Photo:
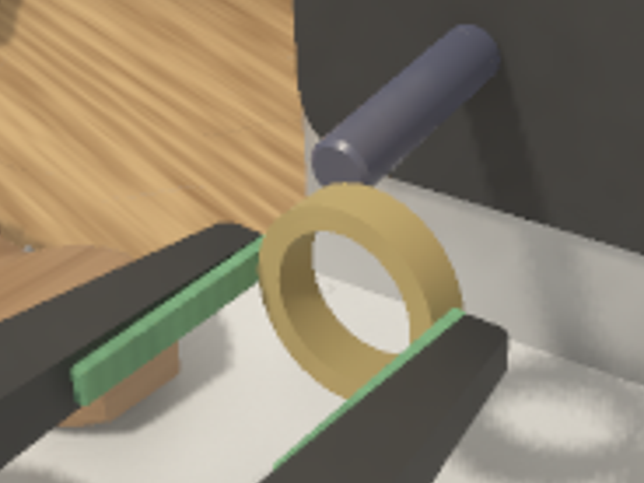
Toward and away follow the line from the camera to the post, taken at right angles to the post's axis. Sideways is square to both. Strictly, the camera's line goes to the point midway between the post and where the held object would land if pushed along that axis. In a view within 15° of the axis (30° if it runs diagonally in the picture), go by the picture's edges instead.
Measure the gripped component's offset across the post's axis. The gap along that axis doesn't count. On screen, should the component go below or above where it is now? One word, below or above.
above
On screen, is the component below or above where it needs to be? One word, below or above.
below
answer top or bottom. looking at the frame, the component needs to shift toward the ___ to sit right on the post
top
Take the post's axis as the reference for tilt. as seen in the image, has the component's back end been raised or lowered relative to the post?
it's been raised.
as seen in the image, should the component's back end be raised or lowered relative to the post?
it should be lowered.
